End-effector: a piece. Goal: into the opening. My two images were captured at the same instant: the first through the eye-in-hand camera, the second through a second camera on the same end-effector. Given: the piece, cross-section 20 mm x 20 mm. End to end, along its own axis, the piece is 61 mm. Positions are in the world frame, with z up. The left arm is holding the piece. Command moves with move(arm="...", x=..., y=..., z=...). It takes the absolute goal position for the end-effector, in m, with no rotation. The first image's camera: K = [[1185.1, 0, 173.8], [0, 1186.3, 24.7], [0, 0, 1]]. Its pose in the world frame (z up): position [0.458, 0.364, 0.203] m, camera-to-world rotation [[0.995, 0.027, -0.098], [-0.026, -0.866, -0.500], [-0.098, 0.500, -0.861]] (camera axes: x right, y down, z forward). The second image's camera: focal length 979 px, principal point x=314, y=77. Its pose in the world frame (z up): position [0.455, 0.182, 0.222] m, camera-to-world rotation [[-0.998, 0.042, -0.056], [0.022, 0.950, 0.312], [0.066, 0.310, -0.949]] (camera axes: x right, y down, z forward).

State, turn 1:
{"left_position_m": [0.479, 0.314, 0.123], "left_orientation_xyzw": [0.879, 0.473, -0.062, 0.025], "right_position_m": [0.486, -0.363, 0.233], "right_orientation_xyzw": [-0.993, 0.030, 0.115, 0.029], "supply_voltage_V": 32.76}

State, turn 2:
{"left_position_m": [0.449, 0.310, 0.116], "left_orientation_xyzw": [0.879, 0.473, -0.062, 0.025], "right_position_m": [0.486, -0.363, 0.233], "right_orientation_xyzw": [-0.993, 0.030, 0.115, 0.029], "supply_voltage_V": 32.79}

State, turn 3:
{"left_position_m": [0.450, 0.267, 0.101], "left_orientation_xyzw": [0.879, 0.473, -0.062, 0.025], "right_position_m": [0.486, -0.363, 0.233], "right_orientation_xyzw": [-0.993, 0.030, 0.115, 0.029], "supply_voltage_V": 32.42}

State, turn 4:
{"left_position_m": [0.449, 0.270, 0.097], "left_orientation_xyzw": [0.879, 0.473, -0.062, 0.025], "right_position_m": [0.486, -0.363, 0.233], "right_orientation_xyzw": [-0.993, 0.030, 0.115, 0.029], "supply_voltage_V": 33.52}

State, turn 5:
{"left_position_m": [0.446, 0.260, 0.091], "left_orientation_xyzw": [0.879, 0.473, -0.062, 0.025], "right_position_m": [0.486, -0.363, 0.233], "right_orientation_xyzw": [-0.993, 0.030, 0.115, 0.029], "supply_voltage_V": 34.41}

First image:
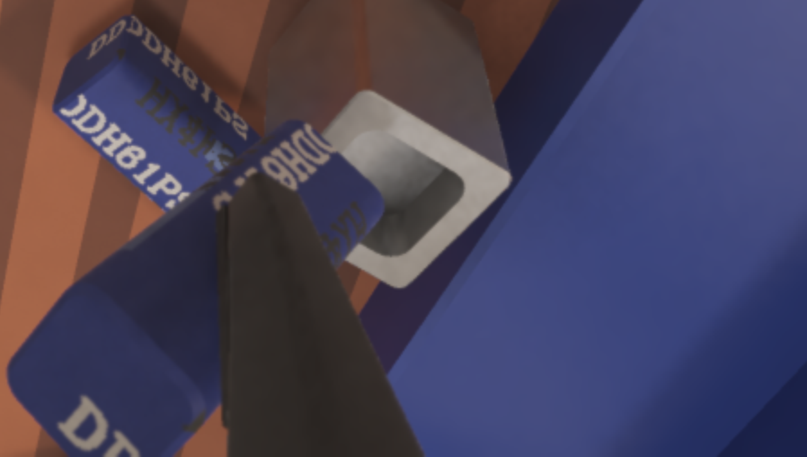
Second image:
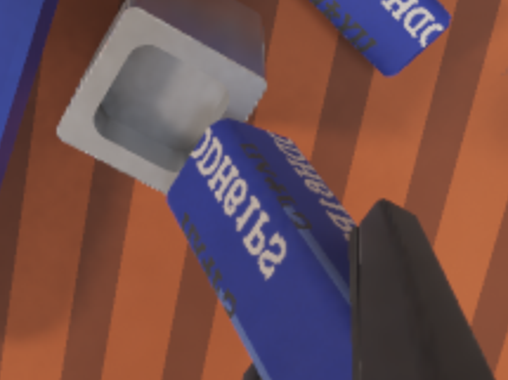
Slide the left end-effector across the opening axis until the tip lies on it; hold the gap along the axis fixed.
move(arm="left", x=0.459, y=0.252, z=0.091)
